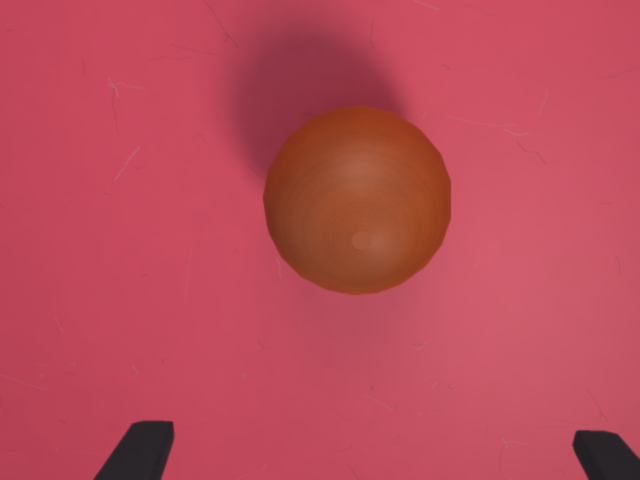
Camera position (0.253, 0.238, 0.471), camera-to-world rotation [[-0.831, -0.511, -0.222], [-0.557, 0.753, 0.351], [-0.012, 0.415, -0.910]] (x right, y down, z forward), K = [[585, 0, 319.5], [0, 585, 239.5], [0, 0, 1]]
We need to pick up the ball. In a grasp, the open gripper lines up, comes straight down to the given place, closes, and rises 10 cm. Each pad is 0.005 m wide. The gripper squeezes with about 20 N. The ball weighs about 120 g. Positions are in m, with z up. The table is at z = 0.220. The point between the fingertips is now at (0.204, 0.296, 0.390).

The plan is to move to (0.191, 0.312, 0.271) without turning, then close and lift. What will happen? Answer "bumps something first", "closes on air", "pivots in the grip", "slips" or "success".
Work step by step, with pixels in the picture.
Open fingertips: (260, 250) and (450, 254)
Their height above the table: 0.051 m
Way in: clear.
The fingers overlap it by 0.019 m from their tips.
They meet a corner or a slope.
That's too steep for friction to hold.
Answer: slips

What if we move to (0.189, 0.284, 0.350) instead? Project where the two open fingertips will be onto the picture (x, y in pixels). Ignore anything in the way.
(293, 306) and (592, 313)
